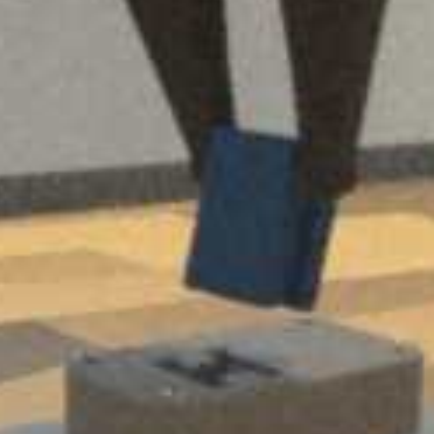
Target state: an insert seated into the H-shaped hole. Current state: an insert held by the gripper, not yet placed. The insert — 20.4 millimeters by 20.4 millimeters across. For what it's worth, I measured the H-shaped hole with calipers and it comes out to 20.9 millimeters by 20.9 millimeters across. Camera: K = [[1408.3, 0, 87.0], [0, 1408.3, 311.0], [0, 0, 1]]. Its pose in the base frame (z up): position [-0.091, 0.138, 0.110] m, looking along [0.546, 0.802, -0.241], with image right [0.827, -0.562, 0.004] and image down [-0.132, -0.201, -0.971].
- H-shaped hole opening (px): [221, 367]
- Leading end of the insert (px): [248, 300]
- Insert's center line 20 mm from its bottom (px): [267, 206]
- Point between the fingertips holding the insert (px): [272, 185]
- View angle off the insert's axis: 86 degrees
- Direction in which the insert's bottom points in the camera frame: [-0.19, 0.98, 0.10]
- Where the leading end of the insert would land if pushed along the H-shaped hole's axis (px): [246, 360]
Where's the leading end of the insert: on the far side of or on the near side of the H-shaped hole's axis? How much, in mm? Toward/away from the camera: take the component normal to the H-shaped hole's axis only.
Unclear from this view: somewhere between 1.0 mm to the far side and 12.0 mm to the far side. I'd look again from closer, or from another side.
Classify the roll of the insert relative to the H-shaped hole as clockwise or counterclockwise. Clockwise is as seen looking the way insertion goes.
Counterclockwise
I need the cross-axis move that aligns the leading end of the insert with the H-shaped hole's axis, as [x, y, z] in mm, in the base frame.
[-7.6, -1.0, 0.0]
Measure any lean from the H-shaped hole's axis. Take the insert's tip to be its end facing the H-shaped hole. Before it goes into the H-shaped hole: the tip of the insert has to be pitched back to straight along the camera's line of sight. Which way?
Away from the lens
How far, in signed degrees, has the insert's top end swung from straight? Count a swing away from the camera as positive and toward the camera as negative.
+9°
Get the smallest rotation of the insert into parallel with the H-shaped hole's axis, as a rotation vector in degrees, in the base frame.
[0, -13, 0]
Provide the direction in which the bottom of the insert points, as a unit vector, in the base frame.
[-0.23, -0.01, -0.97]
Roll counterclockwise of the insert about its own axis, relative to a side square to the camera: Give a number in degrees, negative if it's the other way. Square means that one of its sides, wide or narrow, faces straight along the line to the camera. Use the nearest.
-34
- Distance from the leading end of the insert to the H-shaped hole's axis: 7.6 mm
